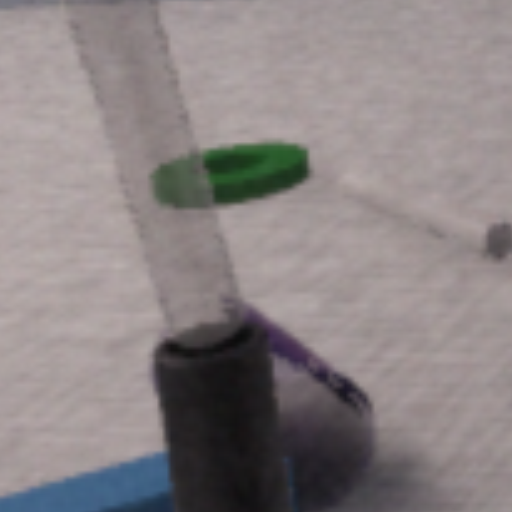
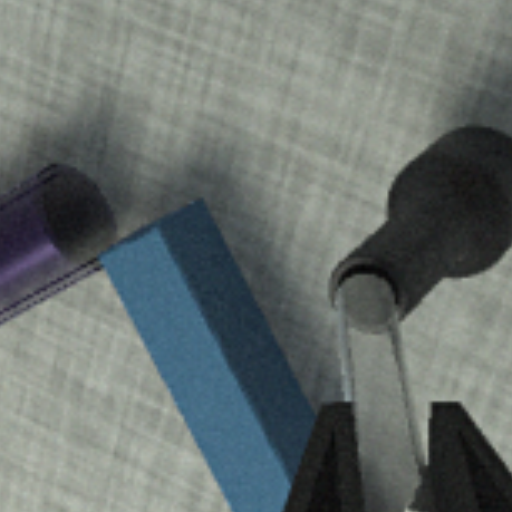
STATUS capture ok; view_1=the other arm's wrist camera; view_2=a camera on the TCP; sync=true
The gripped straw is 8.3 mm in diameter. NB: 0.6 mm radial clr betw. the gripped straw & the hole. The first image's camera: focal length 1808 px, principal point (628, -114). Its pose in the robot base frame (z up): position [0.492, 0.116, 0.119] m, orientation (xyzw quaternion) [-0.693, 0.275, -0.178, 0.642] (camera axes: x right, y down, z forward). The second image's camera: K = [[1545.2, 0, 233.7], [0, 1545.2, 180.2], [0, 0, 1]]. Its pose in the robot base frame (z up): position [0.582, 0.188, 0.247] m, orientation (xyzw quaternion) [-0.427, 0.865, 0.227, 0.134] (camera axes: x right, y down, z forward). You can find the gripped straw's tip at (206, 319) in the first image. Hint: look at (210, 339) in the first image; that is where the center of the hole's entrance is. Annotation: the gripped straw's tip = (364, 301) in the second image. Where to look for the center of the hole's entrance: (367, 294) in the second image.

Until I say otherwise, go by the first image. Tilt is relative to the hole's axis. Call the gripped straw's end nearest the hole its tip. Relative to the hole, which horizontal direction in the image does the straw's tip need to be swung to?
Left
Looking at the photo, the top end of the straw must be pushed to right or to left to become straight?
right
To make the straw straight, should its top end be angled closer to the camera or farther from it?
It should be angled farther from the camera.
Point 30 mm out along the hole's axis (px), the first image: (172, 65)
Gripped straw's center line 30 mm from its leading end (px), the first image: (137, 93)
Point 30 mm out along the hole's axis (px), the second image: (283, 377)
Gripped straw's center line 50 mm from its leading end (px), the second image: (389, 470)
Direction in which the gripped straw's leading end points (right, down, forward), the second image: [0.03, -0.30, 0.96]
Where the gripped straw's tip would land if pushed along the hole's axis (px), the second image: (370, 295)
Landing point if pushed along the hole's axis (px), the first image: (209, 341)
